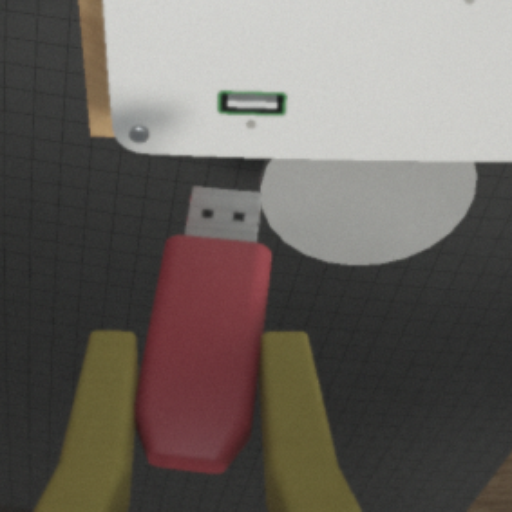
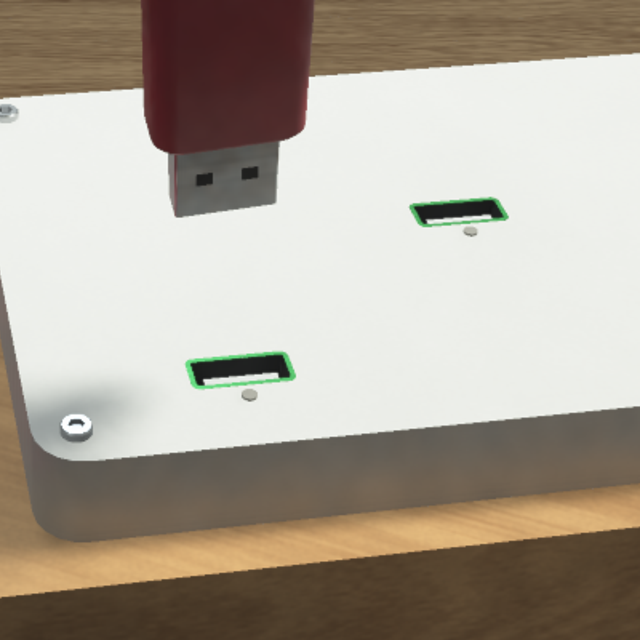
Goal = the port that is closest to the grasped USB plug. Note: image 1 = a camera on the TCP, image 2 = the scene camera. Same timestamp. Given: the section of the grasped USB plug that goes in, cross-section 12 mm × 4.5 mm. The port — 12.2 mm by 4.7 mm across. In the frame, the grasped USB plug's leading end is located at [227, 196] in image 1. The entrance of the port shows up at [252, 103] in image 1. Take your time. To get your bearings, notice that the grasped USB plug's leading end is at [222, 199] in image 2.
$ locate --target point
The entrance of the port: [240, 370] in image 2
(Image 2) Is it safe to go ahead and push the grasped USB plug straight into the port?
No. Swing the grasped USB plug's rear end 10° to the far side, pivoting on its tip. Shift the grasped USB plug 3.8 mm right and 1.1 mm to the far side. Then guide it straight in.
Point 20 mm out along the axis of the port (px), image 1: [250, 172]
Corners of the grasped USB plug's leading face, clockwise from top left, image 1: [192, 185], [262, 191], [261, 207], [192, 200]
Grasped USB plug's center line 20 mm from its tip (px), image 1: [212, 294]
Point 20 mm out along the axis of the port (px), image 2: [251, 241]
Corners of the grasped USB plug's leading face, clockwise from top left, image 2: [168, 193], [268, 179], [276, 205], [175, 219]
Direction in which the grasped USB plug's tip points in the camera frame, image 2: [0.03, 0.64, 0.77]
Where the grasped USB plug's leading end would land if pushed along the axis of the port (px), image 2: [210, 373]
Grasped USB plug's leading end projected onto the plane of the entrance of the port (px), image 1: [231, 103]
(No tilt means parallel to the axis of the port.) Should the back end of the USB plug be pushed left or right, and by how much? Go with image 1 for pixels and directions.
Right, 4°
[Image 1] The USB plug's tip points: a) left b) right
b
